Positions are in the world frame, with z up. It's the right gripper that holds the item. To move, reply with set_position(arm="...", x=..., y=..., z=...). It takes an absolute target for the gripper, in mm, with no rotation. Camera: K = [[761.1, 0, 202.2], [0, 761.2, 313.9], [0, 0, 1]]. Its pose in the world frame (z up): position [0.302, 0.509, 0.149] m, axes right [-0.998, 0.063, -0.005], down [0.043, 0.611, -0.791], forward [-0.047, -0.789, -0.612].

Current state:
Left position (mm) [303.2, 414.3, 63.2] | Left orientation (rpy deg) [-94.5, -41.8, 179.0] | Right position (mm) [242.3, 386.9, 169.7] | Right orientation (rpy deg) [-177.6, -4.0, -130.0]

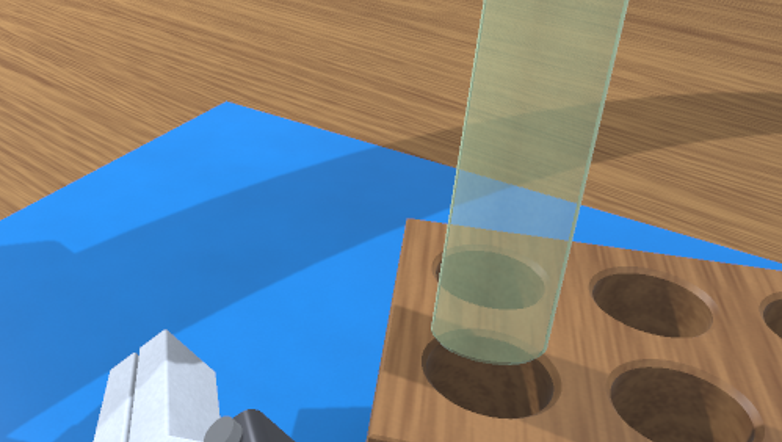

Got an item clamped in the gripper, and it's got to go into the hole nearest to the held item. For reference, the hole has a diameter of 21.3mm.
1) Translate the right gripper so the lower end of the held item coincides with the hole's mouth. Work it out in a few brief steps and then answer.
Now at [242.3, 386.9, 169.7]
Move by [-0.9, 2.1, -4.9]
x: 242.3 - 0.9 = 241.4
y: 386.9 + 2.1 = 389.0
z: 169.7 - 4.9 = 164.8
=> set_position(arm="right", x=241.4, y=389.0, z=164.8)
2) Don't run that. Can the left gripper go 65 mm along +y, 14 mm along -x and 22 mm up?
set_position(arm="left", x=289.2, y=479.3, z=85.2)
